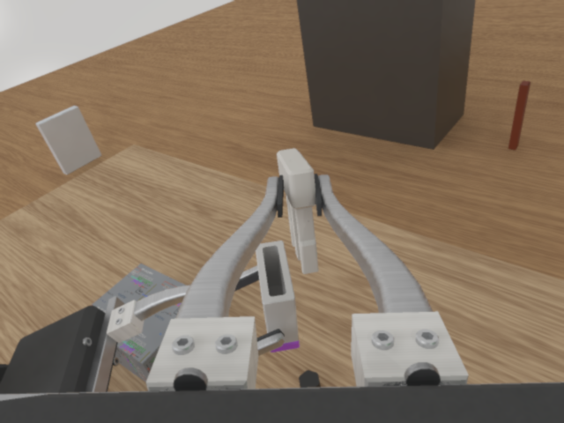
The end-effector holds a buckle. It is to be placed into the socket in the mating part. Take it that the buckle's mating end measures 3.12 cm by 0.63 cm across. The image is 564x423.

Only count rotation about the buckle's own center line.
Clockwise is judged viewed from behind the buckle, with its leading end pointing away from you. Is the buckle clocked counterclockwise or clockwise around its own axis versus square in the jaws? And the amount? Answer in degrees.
Counterclockwise, 9°
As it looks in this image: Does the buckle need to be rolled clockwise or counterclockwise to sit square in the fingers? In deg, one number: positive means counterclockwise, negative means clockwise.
-9
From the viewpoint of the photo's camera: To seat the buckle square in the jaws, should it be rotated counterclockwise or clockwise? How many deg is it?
Clockwise, 9°
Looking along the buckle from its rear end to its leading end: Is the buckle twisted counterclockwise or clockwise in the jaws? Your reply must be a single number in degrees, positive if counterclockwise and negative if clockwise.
9
